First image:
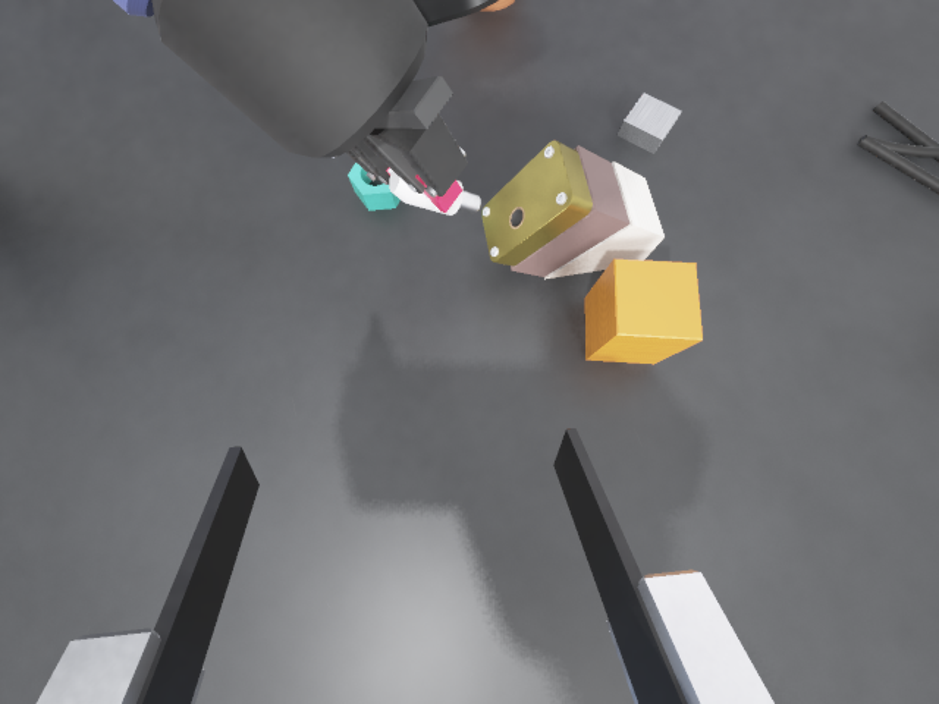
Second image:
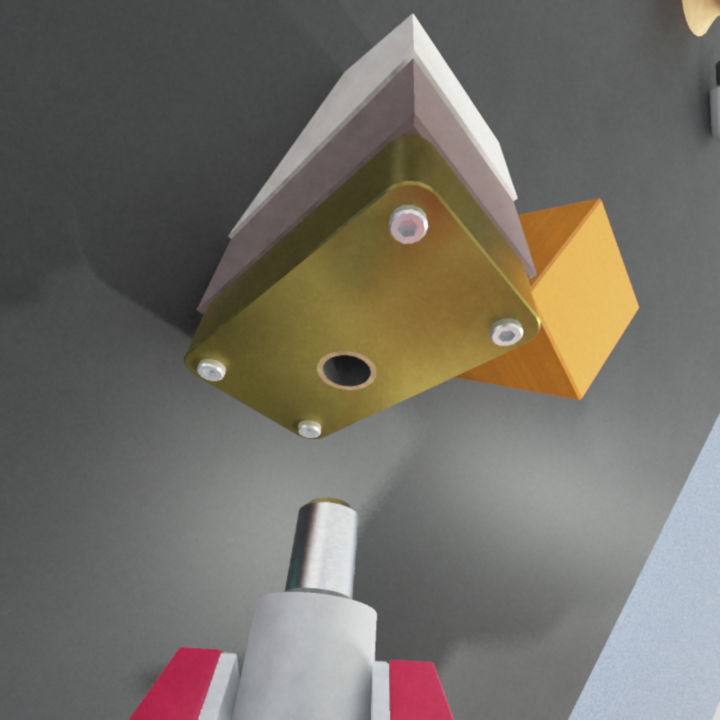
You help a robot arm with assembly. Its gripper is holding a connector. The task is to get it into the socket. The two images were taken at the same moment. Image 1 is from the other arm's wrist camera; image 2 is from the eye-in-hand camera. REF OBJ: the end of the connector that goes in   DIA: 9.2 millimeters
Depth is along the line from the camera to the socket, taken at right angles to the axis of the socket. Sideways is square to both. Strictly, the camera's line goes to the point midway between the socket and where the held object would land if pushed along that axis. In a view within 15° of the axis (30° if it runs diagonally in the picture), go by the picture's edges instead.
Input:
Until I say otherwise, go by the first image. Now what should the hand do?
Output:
It's lined up and straight, so slide it straight in.
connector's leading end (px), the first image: (476, 205)
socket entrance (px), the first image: (516, 217)
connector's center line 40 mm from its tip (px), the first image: (403, 182)
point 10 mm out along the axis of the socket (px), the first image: (502, 213)
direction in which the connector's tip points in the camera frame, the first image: [0.82, 0.02, 0.58]
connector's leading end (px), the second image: (329, 506)
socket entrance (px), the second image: (346, 371)
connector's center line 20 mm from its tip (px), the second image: (309, 664)
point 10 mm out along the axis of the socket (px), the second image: (341, 413)
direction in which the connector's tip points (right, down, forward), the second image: [0.08, -0.74, 0.67]
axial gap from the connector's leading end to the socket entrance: 27.3 mm
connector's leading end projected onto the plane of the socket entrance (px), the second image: (346, 371)
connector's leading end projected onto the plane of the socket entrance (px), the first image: (516, 218)
